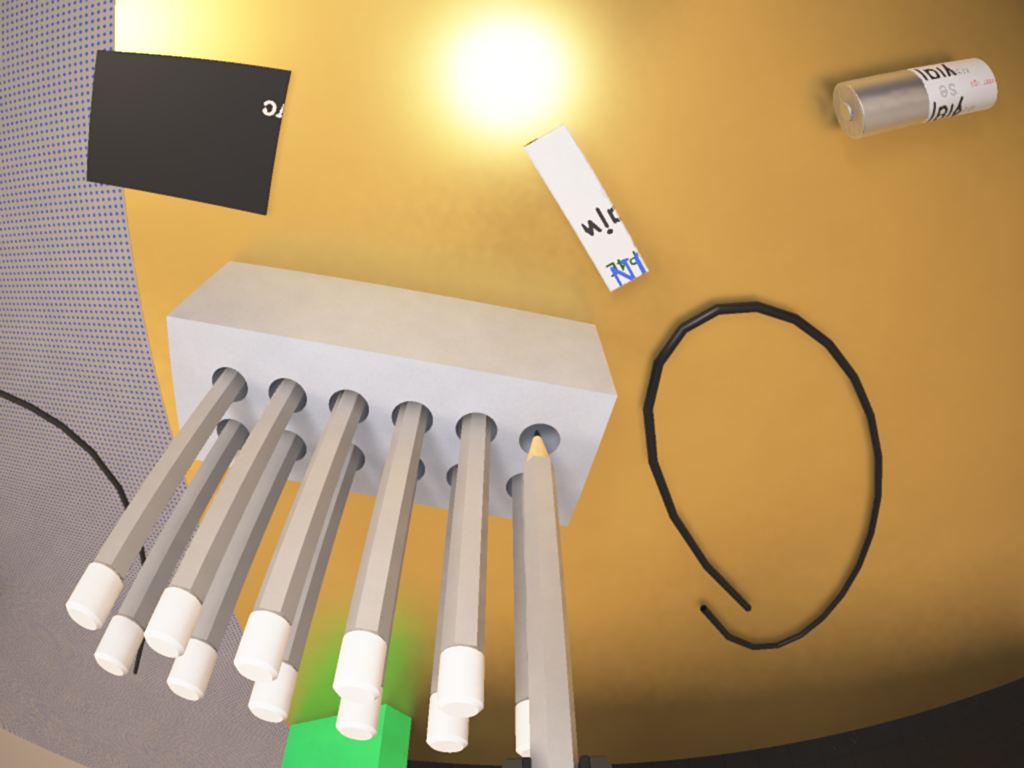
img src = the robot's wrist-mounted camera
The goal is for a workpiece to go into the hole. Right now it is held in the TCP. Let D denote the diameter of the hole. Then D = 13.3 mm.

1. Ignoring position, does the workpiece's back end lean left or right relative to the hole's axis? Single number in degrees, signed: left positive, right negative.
1
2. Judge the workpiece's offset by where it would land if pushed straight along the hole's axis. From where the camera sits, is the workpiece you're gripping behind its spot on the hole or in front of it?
In front
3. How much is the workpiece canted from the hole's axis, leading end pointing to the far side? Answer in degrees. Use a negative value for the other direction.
0
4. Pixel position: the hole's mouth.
[539, 440]
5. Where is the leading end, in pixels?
[536, 431]
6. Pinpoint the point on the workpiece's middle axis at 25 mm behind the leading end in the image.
[539, 483]
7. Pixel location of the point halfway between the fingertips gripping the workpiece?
[554, 763]
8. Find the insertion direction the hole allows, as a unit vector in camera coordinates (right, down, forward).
[-0.01, -0.52, 0.85]
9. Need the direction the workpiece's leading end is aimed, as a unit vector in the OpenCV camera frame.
[0.00, -0.52, 0.86]
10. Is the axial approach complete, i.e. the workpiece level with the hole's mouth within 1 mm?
yes
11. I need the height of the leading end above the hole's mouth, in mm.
0.2
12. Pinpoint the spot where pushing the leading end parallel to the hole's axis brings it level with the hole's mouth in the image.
[536, 430]
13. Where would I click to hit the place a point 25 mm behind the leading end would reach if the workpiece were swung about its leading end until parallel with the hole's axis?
[540, 483]
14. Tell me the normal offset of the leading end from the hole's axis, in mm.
3.9
